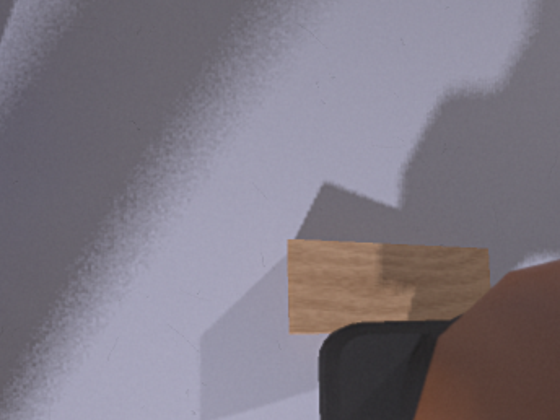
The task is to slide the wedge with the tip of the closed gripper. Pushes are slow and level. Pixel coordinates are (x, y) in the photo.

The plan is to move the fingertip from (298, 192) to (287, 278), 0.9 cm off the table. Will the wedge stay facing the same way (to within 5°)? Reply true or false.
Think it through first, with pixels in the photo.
In the photo, it goes mostly down.
The center of mass is at (363, 289).
The push's line passes left of the center of mass.
Pushing down, left of the center of mass, turns it counterclockwise.
Answer: false
